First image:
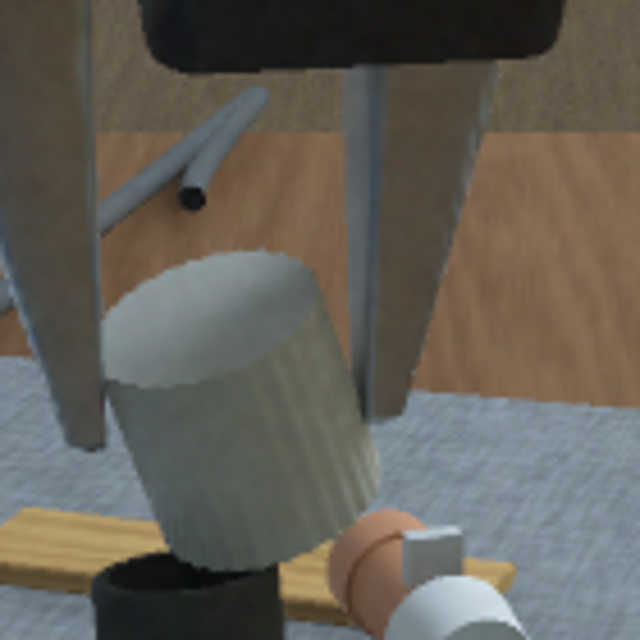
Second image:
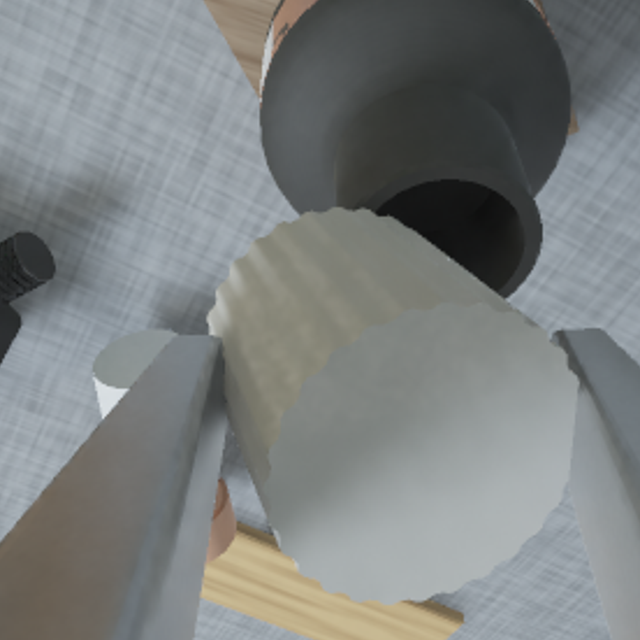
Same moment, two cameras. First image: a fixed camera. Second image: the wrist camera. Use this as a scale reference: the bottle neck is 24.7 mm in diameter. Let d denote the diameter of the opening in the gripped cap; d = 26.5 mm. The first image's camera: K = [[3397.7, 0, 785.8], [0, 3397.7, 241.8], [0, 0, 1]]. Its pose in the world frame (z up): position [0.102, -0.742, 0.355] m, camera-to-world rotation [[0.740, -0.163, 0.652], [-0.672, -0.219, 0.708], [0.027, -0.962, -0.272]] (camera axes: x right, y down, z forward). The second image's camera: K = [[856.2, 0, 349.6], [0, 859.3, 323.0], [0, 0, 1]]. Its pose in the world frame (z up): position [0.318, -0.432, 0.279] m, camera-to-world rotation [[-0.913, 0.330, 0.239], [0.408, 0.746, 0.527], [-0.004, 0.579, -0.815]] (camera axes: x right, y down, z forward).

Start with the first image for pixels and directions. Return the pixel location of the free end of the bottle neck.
x=184, y=570
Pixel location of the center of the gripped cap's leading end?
x=272, y=498
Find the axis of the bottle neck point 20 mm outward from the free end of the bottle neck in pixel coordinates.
x=171, y=423
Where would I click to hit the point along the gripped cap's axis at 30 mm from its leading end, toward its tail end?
x=205, y=319
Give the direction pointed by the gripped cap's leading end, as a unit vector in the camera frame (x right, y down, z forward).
[0.21, 0.82, 0.53]
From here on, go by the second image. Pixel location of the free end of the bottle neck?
x=441, y=251
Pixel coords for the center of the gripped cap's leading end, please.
x=333, y=332
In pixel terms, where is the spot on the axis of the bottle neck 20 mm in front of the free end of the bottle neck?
x=465, y=368
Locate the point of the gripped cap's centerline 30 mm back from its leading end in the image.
x=431, y=461
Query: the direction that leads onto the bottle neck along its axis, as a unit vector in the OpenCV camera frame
[-0.05, -0.67, 0.74]
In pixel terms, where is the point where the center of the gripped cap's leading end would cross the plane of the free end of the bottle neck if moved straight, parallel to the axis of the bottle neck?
x=331, y=297
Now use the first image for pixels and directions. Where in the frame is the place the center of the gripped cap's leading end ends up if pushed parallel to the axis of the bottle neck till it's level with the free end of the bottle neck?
x=276, y=544
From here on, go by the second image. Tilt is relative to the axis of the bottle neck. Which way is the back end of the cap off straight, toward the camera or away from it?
Toward the camera, by 17°.
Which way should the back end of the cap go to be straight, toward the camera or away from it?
Away from the camera, by 17°.
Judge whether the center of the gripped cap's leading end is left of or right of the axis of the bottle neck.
left
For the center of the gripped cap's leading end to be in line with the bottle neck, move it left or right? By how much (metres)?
right, 0.014 m
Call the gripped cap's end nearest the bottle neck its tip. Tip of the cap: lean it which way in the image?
Right
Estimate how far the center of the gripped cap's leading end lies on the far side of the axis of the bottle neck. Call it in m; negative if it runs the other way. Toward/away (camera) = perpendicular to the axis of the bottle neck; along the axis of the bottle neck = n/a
0.005
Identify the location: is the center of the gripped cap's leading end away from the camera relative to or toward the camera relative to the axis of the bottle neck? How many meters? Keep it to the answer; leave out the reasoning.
away, 0.005 m
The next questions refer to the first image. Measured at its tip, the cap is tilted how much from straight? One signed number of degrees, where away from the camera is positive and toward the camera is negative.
+20°
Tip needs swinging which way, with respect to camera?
Toward the camera.
